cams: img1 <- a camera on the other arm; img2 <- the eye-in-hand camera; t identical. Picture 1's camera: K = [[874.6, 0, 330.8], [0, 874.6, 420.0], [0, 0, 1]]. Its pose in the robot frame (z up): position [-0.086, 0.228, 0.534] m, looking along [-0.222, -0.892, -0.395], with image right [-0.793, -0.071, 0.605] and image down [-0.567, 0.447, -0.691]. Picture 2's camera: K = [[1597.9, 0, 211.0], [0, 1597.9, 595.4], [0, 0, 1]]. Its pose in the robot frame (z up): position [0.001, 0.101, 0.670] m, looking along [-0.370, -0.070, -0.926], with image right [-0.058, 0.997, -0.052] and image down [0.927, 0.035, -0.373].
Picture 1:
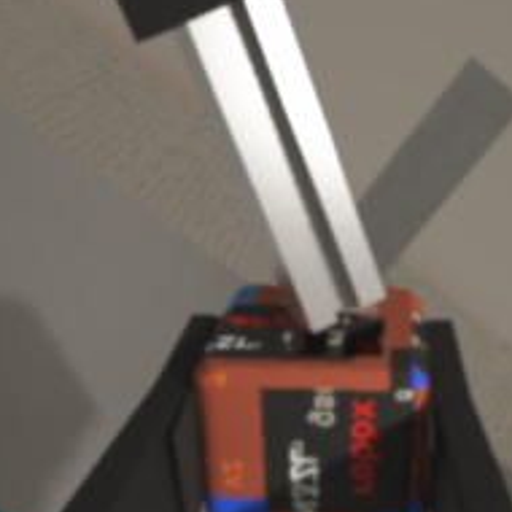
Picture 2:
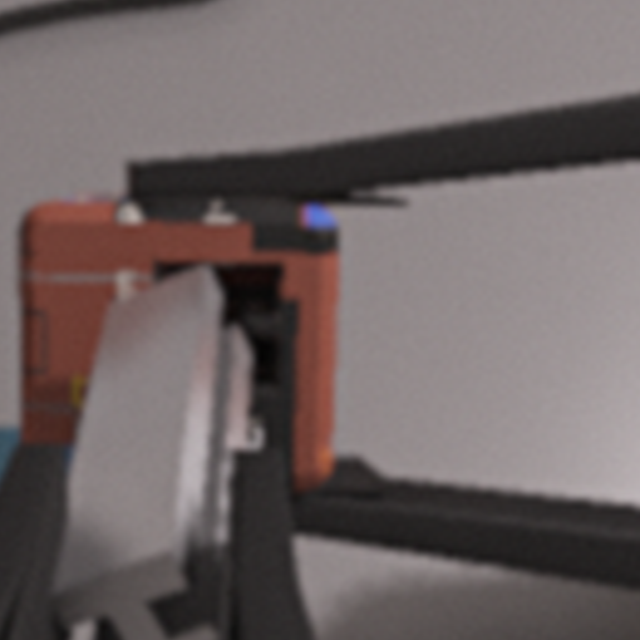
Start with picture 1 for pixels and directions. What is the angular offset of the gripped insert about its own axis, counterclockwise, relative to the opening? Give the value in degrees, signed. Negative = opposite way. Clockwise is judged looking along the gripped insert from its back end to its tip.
25
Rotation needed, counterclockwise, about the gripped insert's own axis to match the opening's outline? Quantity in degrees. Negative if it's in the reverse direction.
-25
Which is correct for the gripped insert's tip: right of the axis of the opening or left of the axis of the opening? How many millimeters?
Right, 0.5 mm
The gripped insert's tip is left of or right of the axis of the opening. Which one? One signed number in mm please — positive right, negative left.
0.5
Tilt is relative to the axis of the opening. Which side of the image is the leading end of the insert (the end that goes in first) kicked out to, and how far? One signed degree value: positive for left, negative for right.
-20°
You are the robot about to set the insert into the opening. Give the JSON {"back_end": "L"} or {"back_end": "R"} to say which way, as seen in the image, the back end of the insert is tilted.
{"back_end": "L"}
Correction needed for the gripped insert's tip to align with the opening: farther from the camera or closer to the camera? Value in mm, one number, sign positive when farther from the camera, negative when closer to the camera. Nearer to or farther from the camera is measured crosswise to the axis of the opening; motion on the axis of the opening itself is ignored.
-4.8
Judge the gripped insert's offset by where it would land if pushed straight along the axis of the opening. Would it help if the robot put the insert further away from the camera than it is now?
No
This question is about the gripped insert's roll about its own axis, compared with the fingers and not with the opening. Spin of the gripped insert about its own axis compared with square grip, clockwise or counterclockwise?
Counterclockwise
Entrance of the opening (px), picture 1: (334, 335)
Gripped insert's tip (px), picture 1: (337, 308)
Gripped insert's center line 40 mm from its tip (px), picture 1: (249, 82)
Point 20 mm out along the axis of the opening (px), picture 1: (334, 222)
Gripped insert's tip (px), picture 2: (180, 327)
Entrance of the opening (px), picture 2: (218, 327)
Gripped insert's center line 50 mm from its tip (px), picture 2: (151, 536)
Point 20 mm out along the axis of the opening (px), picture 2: (211, 344)
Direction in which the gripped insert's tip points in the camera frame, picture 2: [0.05, -0.59, 0.81]
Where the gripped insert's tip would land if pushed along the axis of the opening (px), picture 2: (182, 325)
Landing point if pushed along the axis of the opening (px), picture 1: (337, 325)
